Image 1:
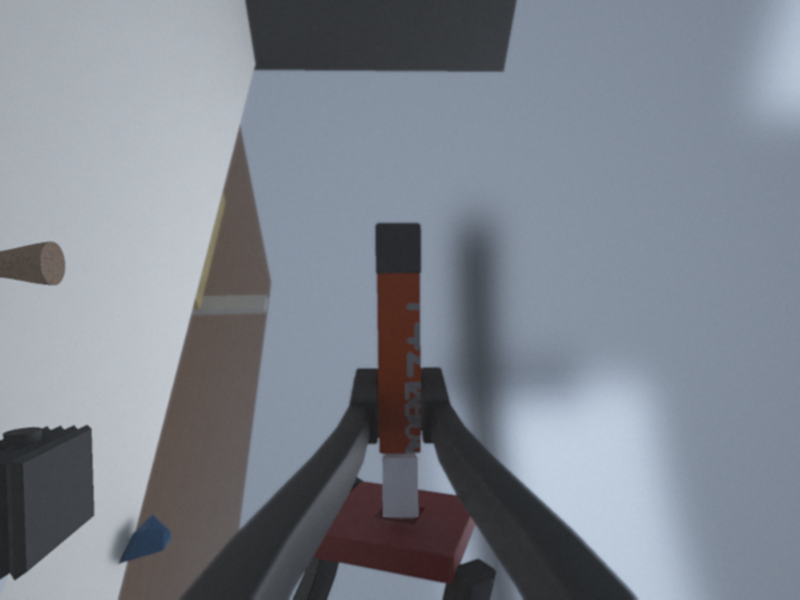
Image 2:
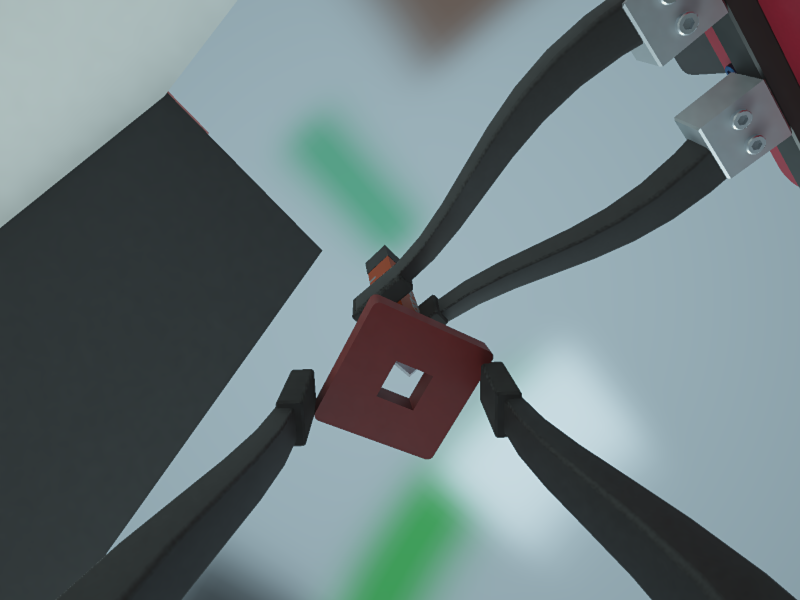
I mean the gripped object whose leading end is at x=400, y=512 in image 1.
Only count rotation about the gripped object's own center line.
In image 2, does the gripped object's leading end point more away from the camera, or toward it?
Away

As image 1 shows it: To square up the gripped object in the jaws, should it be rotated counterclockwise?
No
